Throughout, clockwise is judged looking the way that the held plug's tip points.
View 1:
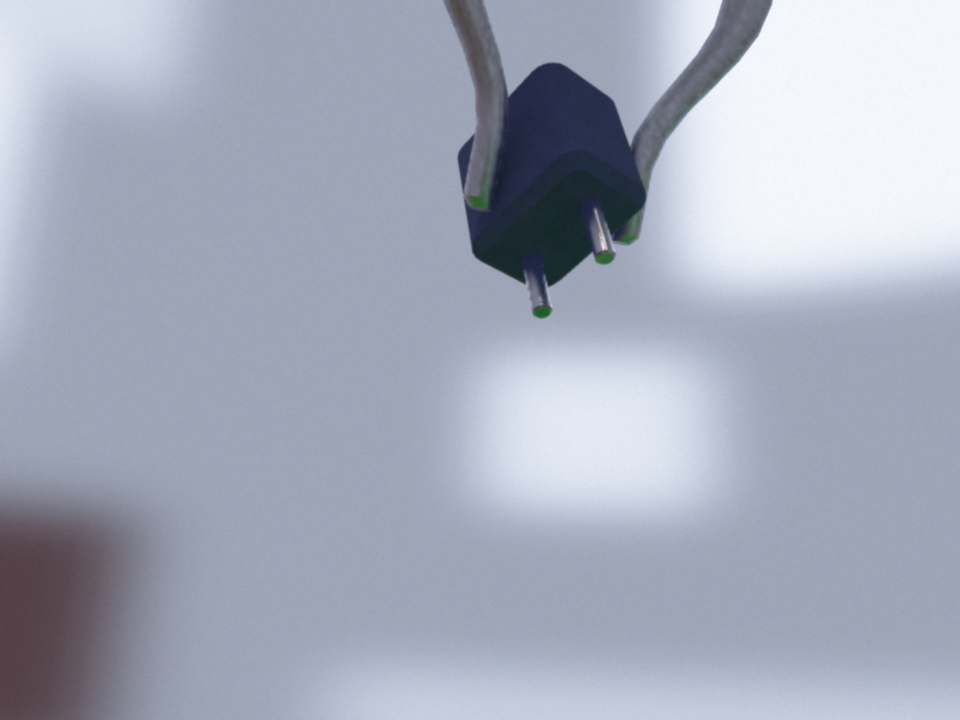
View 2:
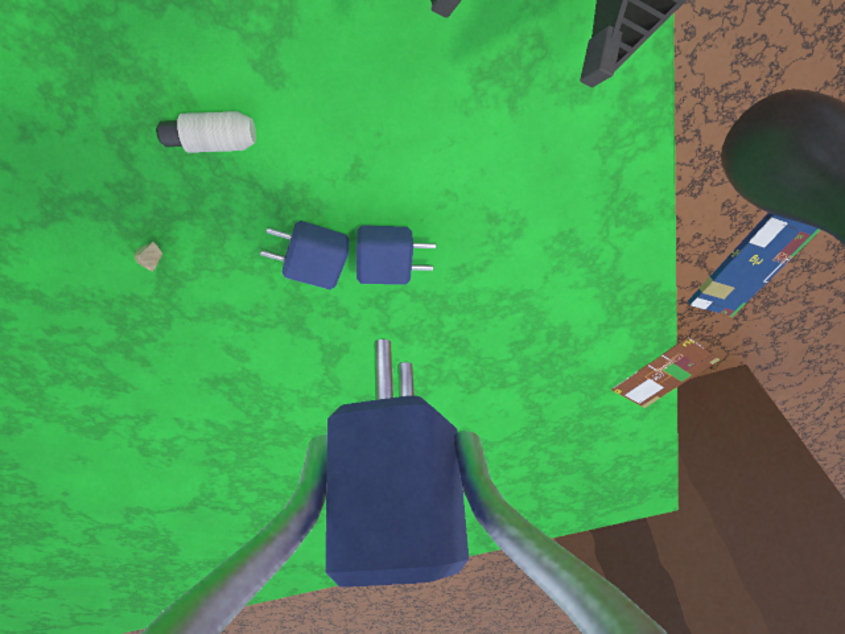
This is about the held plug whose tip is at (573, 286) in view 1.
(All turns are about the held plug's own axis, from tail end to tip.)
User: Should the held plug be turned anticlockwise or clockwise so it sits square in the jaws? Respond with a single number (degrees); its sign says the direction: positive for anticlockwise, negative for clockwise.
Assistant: -18
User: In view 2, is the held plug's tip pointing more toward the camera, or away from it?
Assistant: Away
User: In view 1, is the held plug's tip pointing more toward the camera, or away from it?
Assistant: Toward
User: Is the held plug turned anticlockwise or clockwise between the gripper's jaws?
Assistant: Anticlockwise
